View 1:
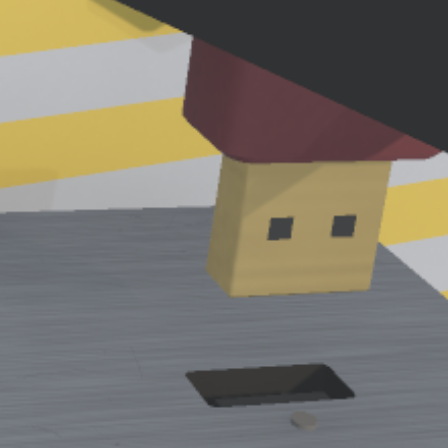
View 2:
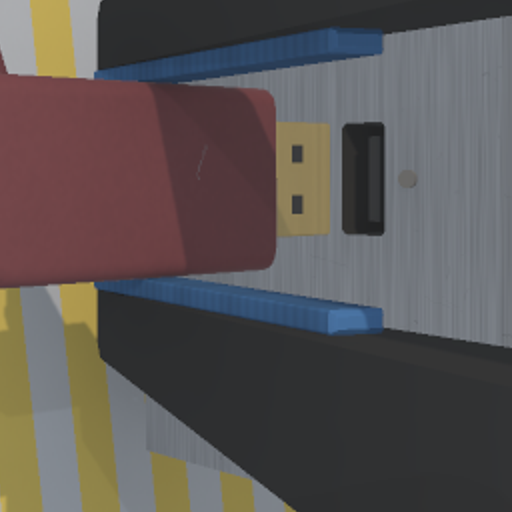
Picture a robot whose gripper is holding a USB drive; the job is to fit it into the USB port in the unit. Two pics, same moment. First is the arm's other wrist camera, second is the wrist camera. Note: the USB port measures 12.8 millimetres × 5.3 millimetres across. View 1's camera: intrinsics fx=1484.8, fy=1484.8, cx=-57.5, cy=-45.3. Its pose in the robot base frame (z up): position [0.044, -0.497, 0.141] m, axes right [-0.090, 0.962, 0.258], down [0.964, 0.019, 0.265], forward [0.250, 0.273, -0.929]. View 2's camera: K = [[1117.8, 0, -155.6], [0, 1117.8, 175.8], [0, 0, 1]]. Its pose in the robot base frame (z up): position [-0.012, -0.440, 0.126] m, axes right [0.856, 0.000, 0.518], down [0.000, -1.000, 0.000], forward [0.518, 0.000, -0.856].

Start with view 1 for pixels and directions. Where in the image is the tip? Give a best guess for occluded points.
x=286, y=282
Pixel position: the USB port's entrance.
x=270, y=384
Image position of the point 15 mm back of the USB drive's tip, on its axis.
x=316, y=100
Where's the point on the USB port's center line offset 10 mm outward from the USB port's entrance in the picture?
x=288, y=269
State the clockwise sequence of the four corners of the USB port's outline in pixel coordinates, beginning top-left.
x=182, y=371, x=325, y=362, x=359, y=397, x=210, y=408
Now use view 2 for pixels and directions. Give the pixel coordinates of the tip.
x=312, y=178
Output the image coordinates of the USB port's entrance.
x=363, y=178
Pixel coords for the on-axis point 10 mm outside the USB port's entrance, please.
x=306, y=179
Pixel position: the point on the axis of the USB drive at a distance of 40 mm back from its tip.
x=32, y=180
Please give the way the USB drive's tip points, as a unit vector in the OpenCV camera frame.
[0.85, 0.00, 0.52]
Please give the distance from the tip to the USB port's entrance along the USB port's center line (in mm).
9 mm
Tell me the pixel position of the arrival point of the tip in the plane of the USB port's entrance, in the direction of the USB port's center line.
x=363, y=178
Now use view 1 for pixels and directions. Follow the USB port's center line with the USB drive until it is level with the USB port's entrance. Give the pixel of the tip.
x=270, y=384
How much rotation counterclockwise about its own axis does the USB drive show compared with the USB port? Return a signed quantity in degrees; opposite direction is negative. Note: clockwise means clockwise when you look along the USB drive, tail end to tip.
0.0
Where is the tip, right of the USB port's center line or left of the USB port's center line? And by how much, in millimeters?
0 mm
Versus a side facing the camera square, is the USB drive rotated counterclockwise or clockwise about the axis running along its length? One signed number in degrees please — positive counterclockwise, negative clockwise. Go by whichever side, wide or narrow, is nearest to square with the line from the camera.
31.7
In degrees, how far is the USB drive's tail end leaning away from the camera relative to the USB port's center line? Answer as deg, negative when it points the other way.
-0.4
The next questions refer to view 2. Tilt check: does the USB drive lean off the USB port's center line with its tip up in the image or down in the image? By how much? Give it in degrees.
up, 0.2°
